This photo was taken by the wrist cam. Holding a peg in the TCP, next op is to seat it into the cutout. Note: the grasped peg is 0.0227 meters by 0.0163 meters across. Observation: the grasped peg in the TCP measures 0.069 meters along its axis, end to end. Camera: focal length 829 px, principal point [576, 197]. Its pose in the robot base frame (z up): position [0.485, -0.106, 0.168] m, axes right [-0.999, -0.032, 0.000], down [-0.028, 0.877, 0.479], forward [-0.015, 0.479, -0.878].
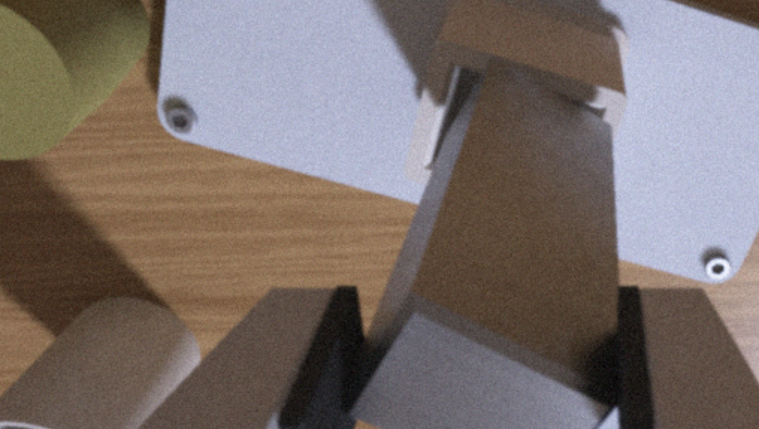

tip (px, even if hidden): [529, 127]
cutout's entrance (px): [513, 138]
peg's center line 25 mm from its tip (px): [516, 195]
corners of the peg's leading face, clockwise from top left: [496, 62], [602, 124], [559, 187], [456, 130]
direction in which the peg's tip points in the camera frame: [0.02, -0.46, 0.89]
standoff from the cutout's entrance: 2.1 mm
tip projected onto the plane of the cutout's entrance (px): [529, 122]
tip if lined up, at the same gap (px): [512, 143]
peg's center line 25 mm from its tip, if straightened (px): [520, 198]
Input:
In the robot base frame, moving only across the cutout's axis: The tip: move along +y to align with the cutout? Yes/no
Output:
yes
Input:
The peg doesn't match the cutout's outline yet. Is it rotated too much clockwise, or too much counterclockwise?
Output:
It's rotated too much clockwise.
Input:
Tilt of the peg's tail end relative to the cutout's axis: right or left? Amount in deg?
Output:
1.3° left
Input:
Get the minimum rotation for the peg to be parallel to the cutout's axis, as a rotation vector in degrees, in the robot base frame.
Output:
[-1, -1, 0]
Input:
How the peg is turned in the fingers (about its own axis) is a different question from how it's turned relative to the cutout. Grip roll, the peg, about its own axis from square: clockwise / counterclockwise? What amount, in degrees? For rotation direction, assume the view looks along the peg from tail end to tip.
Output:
31.4° clockwise
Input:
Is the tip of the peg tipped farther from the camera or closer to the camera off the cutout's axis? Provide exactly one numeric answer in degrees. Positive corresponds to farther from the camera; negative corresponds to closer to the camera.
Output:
0.9
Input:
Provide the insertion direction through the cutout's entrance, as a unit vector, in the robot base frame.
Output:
[0.00, 0.00, -1.00]
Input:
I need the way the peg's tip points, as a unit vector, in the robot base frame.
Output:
[-0.02, 0.02, -1.00]
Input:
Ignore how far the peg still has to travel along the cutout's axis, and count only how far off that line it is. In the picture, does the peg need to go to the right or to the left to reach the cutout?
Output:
It needs to go to the left.
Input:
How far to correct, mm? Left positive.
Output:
2.4 mm
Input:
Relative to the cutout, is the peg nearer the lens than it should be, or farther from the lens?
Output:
Nearer
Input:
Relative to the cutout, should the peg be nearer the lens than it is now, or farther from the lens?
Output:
Farther
